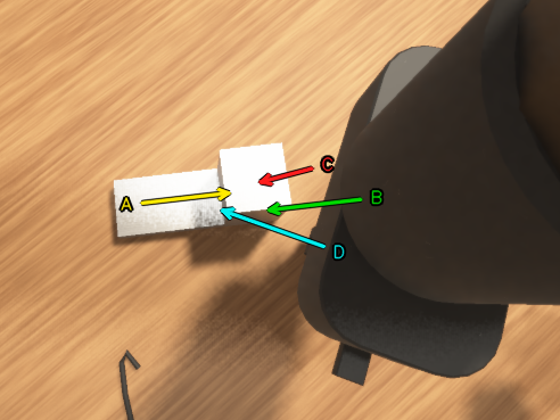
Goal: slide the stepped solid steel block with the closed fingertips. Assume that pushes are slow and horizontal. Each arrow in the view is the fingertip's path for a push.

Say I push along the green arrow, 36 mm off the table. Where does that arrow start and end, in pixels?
From [360, 199] to [269, 210]

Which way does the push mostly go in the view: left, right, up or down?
left

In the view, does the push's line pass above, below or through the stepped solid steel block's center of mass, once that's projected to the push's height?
Below it

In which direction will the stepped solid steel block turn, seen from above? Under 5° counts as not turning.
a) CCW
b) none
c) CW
c
